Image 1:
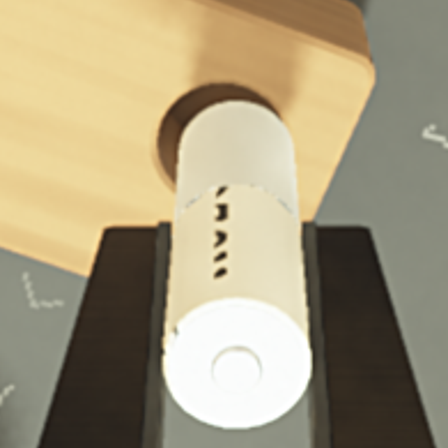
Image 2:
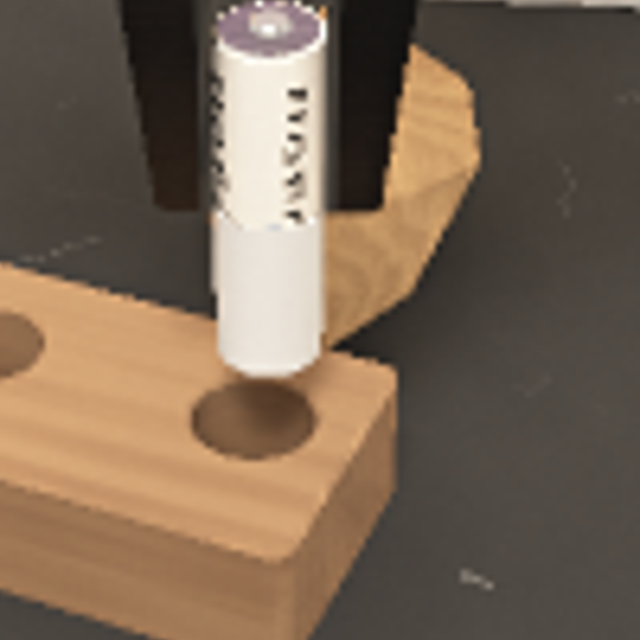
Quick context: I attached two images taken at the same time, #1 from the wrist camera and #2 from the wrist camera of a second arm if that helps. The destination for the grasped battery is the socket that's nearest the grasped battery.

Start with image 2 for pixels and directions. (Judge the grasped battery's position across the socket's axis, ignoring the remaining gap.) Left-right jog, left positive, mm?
2.1 mm
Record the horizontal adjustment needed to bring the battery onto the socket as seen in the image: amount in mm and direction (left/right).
2.1 mm left
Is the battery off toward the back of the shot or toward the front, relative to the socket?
Toward the back
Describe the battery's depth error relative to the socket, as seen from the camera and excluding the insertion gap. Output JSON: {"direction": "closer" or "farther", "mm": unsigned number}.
{"direction": "farther", "mm": 3.3}
